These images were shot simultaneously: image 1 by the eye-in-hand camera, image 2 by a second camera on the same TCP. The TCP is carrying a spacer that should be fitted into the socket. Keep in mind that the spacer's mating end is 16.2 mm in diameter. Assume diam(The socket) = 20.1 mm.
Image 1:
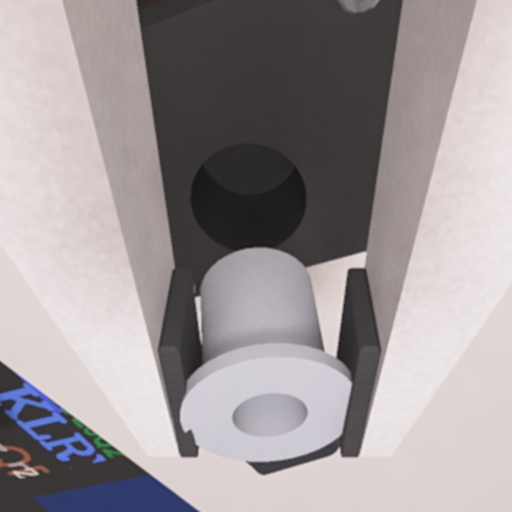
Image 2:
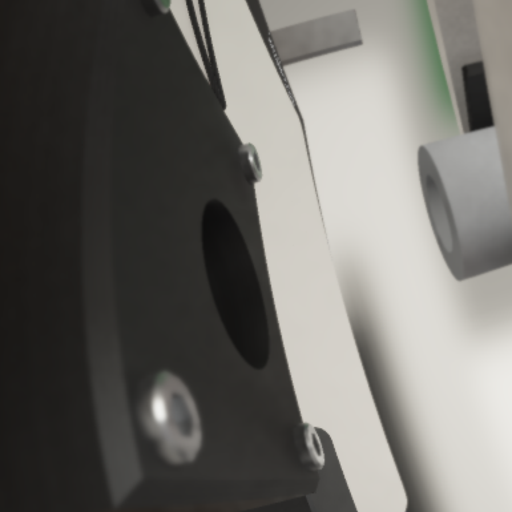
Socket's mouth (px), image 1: (248, 202)
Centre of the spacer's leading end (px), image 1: (256, 294)
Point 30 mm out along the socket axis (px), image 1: (248, 320)
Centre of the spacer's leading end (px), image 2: (438, 213)
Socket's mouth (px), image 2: (237, 283)
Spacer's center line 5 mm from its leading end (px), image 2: (479, 202)
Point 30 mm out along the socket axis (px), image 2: (484, 211)
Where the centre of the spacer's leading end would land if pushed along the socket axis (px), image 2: (236, 273)
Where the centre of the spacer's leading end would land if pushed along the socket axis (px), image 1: (255, 200)
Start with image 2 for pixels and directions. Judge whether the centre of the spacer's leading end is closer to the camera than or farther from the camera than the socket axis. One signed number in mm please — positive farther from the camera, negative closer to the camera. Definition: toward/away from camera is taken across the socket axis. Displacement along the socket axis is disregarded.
0.6
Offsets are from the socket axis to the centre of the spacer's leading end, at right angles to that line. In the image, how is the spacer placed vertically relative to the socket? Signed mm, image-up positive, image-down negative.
+1.1 mm
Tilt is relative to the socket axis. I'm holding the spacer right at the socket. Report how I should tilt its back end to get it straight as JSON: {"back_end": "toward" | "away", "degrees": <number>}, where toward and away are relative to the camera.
{"back_end": "toward", "degrees": 5}
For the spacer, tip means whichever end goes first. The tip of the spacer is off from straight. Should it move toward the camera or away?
away
